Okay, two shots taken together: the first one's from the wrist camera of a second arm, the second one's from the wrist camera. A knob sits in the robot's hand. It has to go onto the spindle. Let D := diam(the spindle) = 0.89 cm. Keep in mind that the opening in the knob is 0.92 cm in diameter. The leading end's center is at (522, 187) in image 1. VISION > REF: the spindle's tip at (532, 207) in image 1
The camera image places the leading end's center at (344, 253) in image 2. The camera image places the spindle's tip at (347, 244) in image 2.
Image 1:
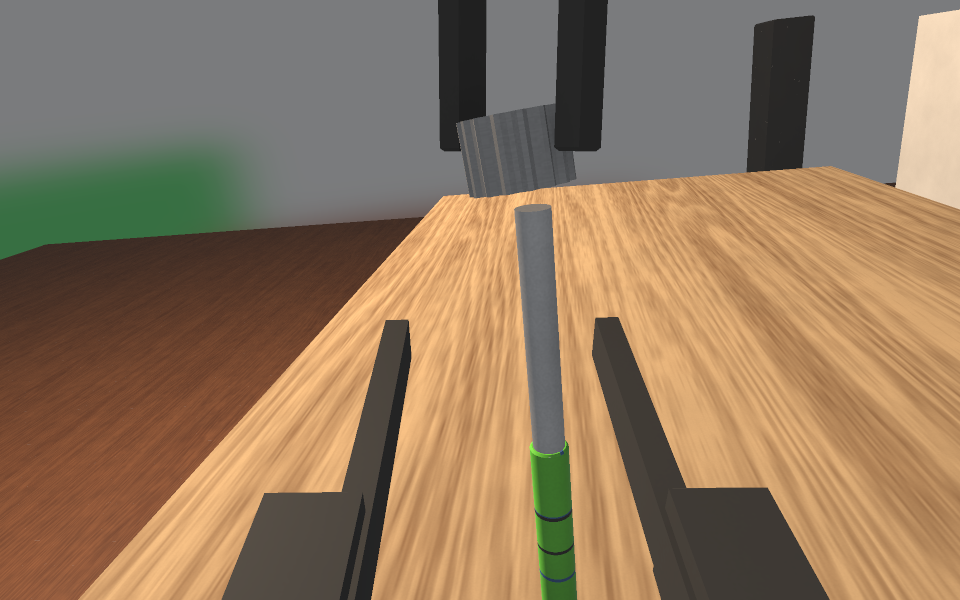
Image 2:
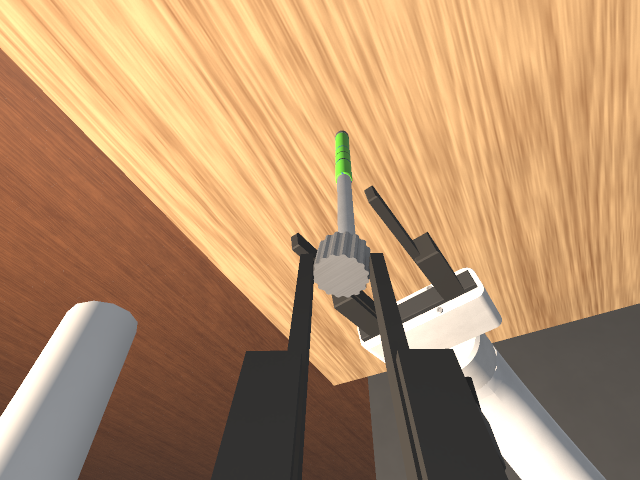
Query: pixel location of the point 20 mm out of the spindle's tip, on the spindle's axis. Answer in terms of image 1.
(526, 120)
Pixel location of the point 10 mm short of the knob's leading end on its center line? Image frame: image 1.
(515, 144)
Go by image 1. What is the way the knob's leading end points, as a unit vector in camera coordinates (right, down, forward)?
[0.18, 0.95, 0.25]
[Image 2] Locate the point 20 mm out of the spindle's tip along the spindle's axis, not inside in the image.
(348, 272)
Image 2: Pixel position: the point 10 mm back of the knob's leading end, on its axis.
(342, 266)
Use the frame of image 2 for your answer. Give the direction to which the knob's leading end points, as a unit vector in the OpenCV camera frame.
[0.13, -0.59, 0.80]
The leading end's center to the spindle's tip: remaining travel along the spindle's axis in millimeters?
5.1 mm
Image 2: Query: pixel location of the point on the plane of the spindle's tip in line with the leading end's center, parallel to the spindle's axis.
(343, 246)
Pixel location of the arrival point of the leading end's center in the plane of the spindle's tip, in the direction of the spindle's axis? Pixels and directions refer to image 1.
(524, 208)
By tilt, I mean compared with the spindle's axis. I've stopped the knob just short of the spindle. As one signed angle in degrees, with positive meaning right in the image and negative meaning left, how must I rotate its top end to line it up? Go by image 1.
5°
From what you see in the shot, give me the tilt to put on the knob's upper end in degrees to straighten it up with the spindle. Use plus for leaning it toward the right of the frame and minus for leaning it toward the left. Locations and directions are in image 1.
5°
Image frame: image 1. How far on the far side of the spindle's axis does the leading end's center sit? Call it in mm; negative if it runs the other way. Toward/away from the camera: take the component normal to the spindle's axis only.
-0.3
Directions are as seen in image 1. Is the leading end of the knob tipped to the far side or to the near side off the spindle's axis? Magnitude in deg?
near side, 5°
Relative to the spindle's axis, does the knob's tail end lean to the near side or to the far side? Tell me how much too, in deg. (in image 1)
far side, 5°
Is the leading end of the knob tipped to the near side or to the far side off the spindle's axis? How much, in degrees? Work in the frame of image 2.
far side, 2°
